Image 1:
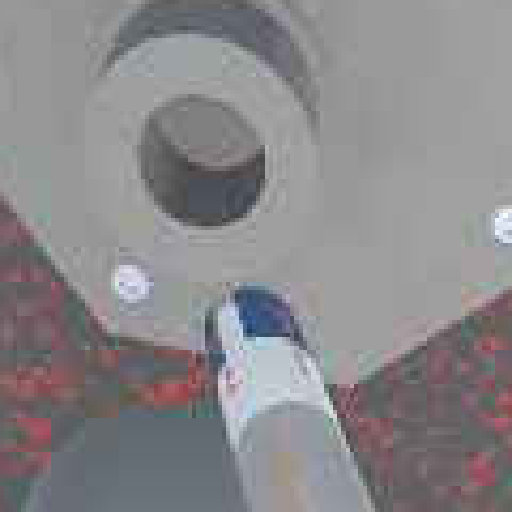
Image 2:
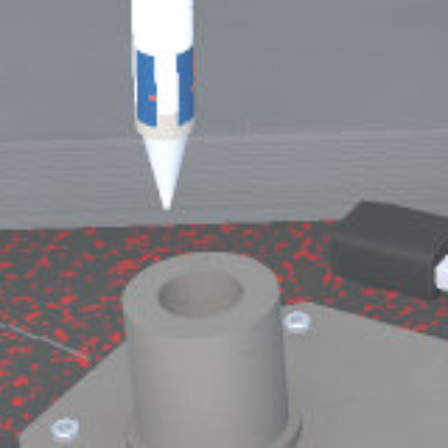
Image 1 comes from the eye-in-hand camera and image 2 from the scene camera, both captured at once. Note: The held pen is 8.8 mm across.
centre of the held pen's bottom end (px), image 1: (231, 275)
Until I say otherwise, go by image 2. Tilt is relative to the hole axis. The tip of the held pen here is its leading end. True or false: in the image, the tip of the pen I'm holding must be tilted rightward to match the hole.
True
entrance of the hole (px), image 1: (201, 162)
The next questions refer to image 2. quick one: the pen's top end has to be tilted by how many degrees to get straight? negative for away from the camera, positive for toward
-7°
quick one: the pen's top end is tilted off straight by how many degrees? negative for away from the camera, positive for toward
+7°
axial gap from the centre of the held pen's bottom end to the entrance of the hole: 19.7 mm
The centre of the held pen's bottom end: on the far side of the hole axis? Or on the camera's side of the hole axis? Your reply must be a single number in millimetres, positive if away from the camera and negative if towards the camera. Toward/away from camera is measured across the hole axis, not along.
-5.2
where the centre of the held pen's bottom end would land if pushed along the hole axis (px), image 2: (178, 314)
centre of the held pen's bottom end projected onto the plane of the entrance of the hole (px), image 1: (239, 216)
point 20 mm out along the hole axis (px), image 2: (189, 185)
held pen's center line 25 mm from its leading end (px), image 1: (261, 363)
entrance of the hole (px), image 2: (200, 293)
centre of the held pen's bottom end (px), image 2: (166, 206)
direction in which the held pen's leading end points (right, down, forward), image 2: [-0.06, 0.81, 0.59]
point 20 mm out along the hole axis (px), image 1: (190, 219)
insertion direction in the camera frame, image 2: [0.03, 0.87, 0.49]
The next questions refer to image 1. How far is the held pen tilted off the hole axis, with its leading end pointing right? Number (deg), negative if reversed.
-8
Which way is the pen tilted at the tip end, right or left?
Left
